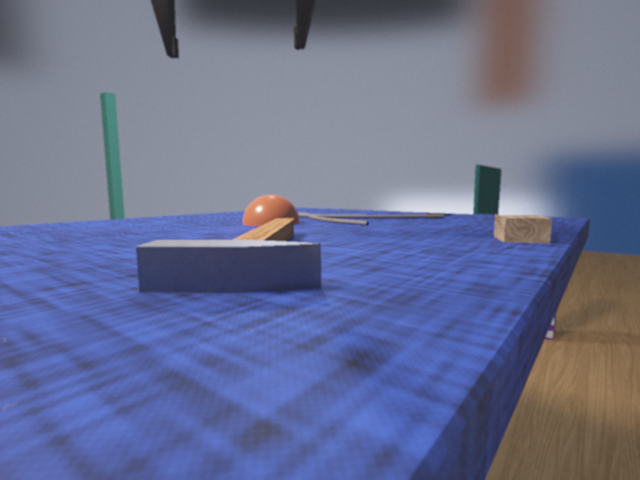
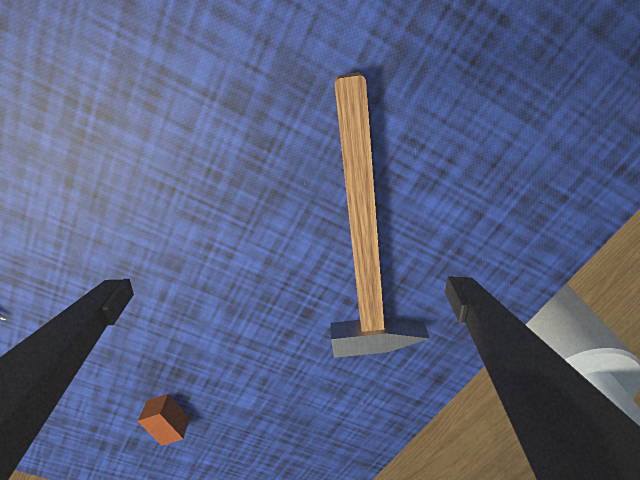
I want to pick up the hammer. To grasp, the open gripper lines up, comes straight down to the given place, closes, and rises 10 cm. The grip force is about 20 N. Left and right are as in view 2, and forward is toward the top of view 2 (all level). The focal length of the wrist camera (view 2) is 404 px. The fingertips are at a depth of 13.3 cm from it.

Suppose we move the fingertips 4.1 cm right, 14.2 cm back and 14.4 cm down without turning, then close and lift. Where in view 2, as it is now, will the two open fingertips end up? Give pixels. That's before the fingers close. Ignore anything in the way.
(293, 327) and (420, 326)

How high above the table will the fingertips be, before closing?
1.2 cm

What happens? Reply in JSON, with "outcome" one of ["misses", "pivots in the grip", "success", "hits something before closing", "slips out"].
{"outcome": "success"}

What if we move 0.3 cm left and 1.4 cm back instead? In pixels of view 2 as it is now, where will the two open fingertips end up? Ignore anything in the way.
(132, 318) and (430, 316)

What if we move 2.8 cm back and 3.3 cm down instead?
(177, 296) and (415, 294)

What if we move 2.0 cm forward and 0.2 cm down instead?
(119, 228) and (454, 226)
